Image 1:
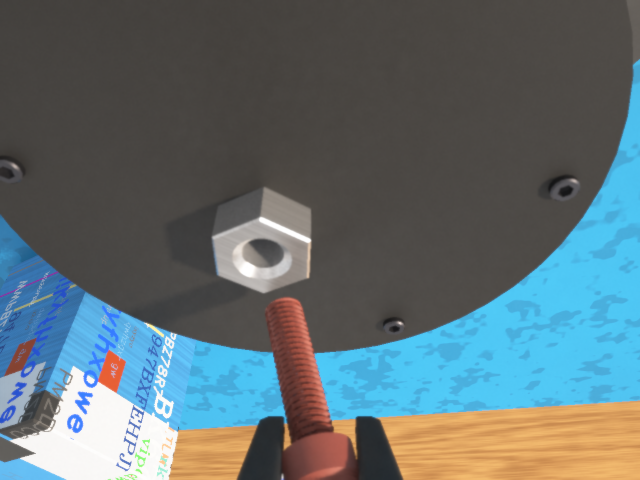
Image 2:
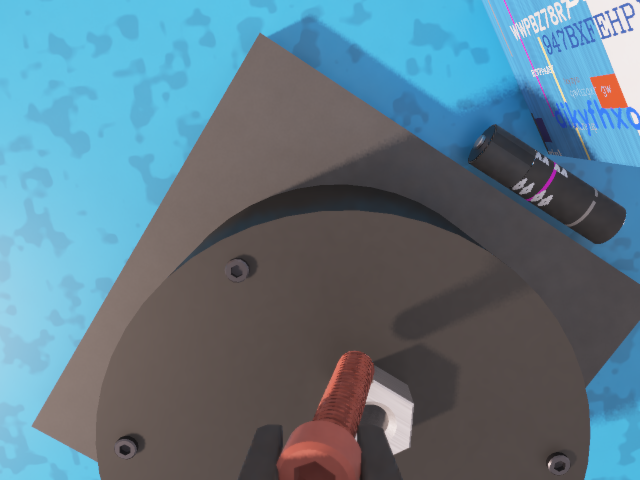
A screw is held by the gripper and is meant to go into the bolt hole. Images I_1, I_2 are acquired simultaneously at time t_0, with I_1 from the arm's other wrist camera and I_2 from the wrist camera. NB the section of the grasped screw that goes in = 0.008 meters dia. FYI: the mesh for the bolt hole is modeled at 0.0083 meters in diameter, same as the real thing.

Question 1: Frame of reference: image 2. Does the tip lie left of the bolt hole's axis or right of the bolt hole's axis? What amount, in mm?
Left, 1.1 mm

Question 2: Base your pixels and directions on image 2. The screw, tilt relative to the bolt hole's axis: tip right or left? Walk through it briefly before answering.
Tip at (356, 367)
30 mm back along its center line: (325, 450)
If it were straight, that would be at (368, 448)
The difference has a component of 42.5 px left
At about 6.24 px/mm, that's 42.5 / 6.24 = 6.8 mm
Its back end leans asin(6.8 / 30) = 13° that way, so its tip points right
So: Right

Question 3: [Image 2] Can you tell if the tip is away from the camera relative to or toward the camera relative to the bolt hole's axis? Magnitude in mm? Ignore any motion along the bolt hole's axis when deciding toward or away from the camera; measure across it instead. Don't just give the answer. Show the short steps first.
Image 2: tip at (356, 367), bolt hole at (370, 425)
Image 1: tip at (283, 309), bolt hole at (262, 259)
Let g be the gap along the axis, d the offset away from image 2's camera, and s the offset to the right in image 2
s ≈ -1.1 mm
In image 2 it looks -12.0 mm out along the axis: 0.52 g + 0.86 d + 0.01 s = -12.0
In image 1 it looks 9.9 mm out along the axis: 0.73 g - 0.65 d + 0.21 s = 9.9
Solving: g = 1.0 mm, d = -14.5 mm
So: Toward, 14.5 mm
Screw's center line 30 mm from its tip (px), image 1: (314, 443)
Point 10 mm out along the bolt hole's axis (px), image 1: (257, 300)
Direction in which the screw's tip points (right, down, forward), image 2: [0.23, -0.23, 0.95]
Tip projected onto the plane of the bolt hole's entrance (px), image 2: (356, 365)
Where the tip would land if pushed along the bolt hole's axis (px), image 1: (283, 305)

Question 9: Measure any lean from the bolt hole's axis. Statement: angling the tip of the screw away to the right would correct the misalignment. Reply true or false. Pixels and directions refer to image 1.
true

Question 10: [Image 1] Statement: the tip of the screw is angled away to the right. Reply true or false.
false
